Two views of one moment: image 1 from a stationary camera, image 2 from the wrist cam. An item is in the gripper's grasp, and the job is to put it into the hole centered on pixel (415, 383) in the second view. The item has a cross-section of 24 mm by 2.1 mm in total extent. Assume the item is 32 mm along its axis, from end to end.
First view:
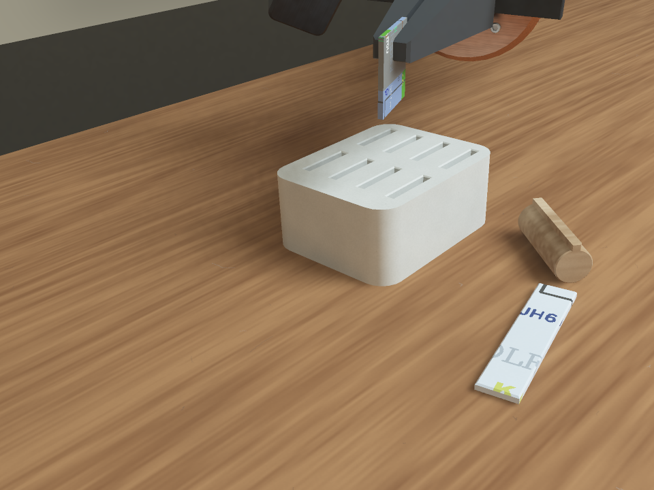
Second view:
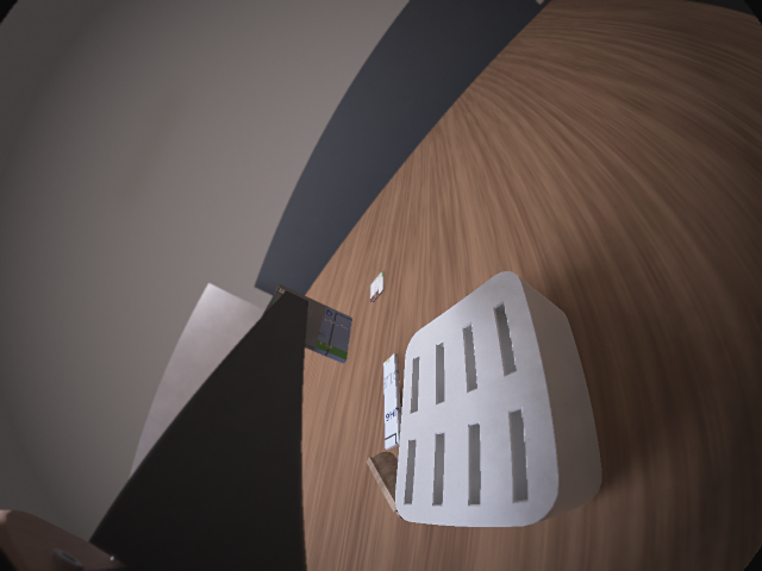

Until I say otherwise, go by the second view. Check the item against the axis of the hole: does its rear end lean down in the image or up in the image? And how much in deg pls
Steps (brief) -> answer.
Leading end at (348, 339)
30 mm back along its center line: (274, 305)
If it were straight, that would be at (273, 306)
The difference has a component of 1.6 px up in the image
At about 2.82 px/mm, that's 1.6 / 2.82 = 0.6 mm
Its rear end leans asin(0.6 / 30) = 1° that way, so its leading end points down in the image
Answer: 1° up
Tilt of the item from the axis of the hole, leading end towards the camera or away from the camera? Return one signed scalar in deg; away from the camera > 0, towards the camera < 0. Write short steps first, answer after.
If it were straight, the item would be seen about 71° from end-on
It's seen about 77° from end-on
Its rear end leans 77 - 71 = 6° away from the camera, so its leading end points towards the camera
Answer: -6
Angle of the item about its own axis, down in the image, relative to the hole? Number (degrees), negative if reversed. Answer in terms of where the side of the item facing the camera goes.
-17
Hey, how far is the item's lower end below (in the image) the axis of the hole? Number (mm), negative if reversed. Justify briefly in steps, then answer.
Leading end at (348, 339), hole at (415, 383)
Gap along the axis ≈ 34.8 mm
Pushed straight in, it lands at (422, 367)
Its miss has a component of 17.4 px up in the image
Scale that way ≈ 2.35 px/mm
Offset = 17.4 / 2.35 = 7.4 mm
Answer: -7.4
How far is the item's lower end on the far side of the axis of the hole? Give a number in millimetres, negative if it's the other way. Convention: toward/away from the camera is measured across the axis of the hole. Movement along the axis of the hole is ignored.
-0.8
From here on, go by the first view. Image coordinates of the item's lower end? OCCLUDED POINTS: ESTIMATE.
(391, 107)
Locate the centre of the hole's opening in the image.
(408, 186)
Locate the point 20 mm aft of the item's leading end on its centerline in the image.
(392, 58)
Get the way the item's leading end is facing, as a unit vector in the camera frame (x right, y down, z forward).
[0.03, 0.82, 0.57]
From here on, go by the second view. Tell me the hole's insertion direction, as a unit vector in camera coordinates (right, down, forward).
[0.84, 0.42, 0.34]
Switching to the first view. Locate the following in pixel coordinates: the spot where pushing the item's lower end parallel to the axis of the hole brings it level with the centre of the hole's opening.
(391, 188)
